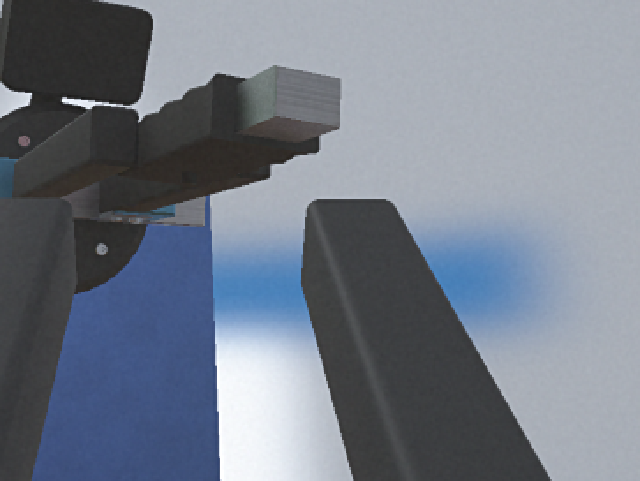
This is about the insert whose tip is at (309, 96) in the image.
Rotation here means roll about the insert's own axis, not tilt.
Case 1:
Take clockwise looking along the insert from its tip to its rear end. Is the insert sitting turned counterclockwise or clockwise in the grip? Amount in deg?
clockwise, 2°
